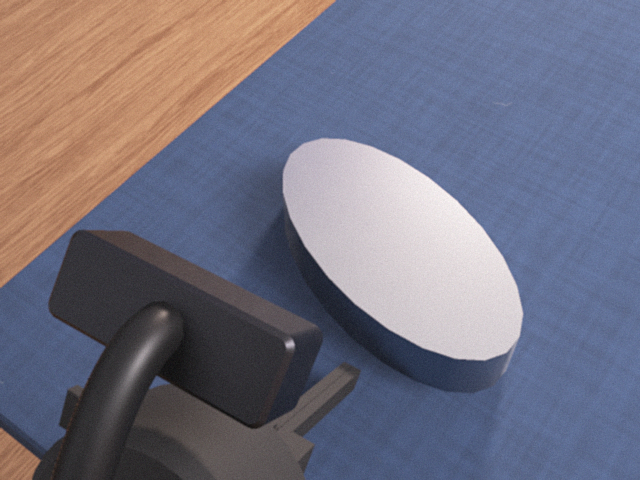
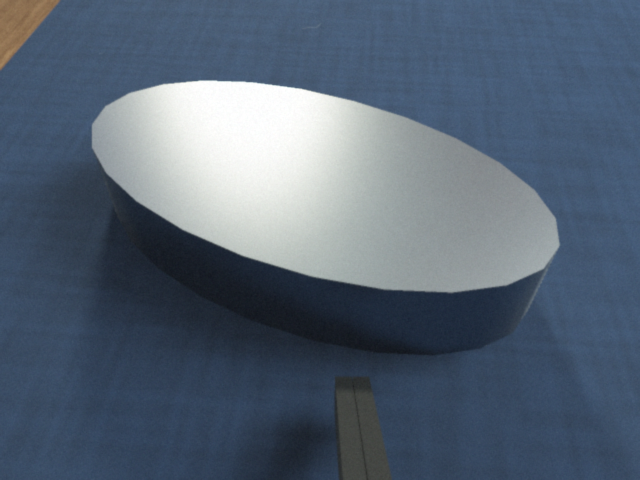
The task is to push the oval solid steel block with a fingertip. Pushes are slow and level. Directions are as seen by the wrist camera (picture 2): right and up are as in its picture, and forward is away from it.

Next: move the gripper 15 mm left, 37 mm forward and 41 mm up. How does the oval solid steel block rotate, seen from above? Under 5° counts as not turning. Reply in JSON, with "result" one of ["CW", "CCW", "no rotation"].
{"result": "no rotation"}

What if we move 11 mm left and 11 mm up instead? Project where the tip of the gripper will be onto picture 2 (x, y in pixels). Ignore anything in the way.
(310, 351)

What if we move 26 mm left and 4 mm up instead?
(257, 377)

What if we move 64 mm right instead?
(581, 392)

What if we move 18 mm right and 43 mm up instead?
(416, 236)
